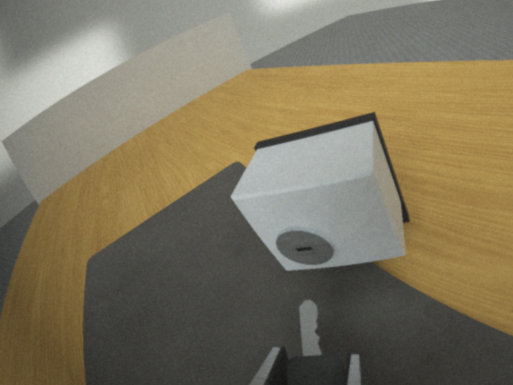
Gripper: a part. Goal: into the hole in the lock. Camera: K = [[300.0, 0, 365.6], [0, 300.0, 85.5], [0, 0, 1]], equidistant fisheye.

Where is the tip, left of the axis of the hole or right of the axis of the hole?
Right
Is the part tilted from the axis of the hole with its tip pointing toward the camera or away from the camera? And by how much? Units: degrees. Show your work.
If it were straight, the part would be seen about 64° from end-on
It's seen about 66° from end-on
Its tail end leans 66 - 64 = 2° away from the camera, so its tip points toward the camera
Final answer: Toward, 2°
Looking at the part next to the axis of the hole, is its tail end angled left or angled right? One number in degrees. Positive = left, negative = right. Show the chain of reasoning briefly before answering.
Tip at [308, 301]
30 mm back along its center line: [314, 362]
If it were straight, that would be at [298, 361]
The difference has a component of 15.9 px right
At about 2.6 px/mm, that's 15.9 / 2.6 = 6.1 mm
Its tail end leans asin(6.1 / 30) = 12° that way, so its tip points left
Final answer: -12
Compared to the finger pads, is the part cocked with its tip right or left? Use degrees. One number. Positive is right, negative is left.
-11
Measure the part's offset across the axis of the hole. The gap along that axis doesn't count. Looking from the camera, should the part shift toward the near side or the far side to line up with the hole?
Near side
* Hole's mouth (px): [304, 249]
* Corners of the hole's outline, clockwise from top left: [295, 248], [311, 246], [313, 249], [297, 251]
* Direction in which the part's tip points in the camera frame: [-0.18, -0.42, 0.89]
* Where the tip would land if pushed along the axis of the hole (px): [314, 262]
